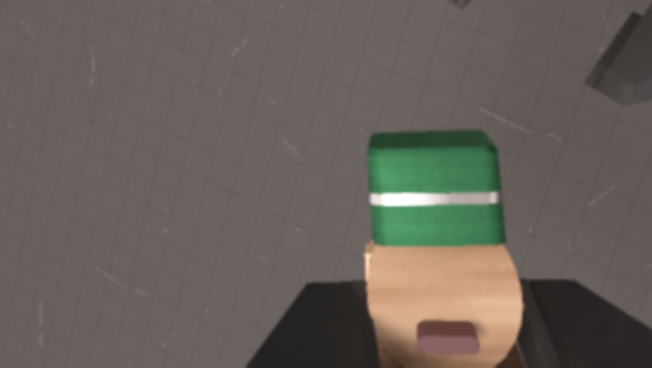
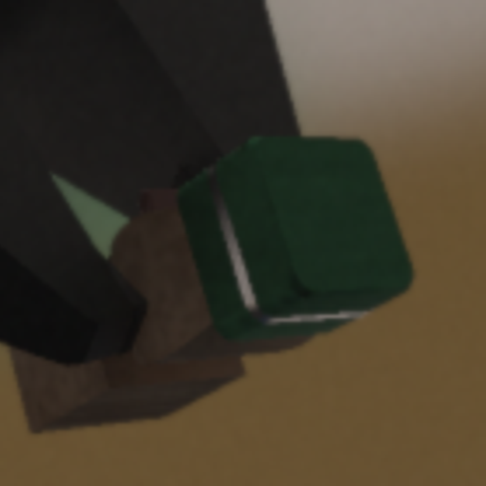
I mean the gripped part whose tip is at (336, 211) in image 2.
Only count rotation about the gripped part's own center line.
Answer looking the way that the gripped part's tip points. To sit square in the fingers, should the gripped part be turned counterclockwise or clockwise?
Clockwise
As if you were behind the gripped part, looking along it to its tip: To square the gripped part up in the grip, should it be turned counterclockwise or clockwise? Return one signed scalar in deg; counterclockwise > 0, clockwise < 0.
-9
